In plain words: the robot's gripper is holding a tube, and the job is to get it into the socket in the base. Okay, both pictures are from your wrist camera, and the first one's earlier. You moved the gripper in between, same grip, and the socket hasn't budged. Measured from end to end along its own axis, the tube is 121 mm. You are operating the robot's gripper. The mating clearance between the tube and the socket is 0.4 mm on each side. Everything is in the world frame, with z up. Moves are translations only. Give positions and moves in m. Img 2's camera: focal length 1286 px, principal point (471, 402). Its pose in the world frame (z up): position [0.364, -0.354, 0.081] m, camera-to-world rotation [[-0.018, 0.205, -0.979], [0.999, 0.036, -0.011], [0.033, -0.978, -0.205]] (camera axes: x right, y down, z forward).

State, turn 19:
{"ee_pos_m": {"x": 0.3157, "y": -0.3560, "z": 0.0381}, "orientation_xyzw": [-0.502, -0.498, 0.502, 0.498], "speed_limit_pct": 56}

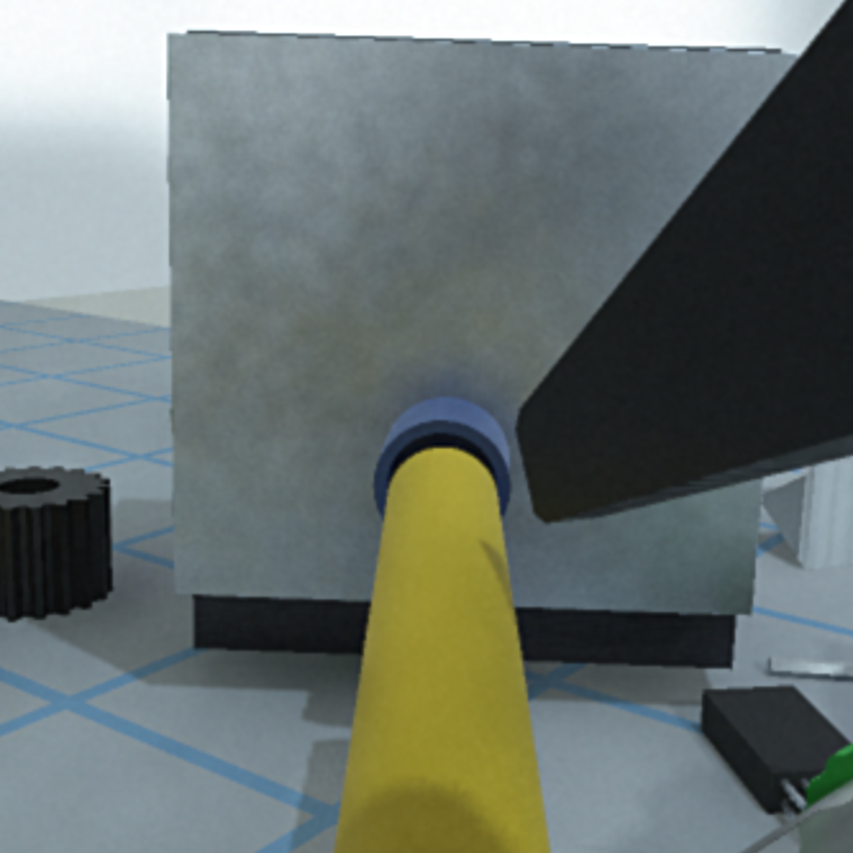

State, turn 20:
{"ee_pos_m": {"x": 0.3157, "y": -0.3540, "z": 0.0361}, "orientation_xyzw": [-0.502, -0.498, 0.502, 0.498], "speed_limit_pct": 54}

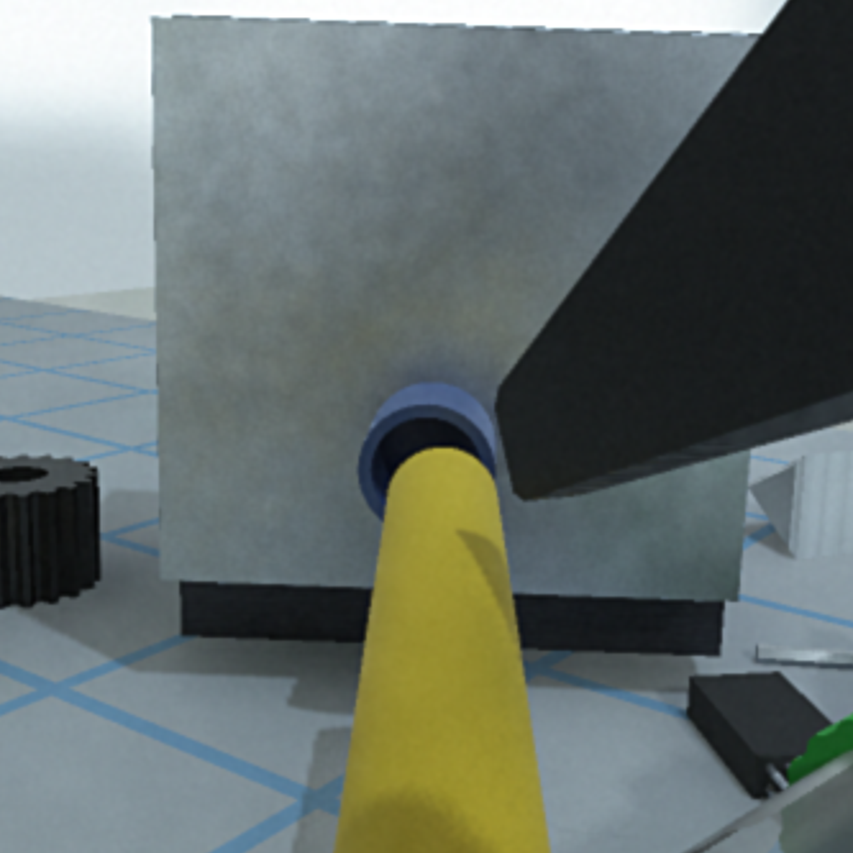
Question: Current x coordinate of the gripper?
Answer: 0.3157

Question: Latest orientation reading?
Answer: [-0.502, -0.498, 0.502, 0.498]

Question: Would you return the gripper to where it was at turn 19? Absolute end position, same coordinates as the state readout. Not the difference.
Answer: {"x": 0.3157, "y": -0.3560, "z": 0.0381}
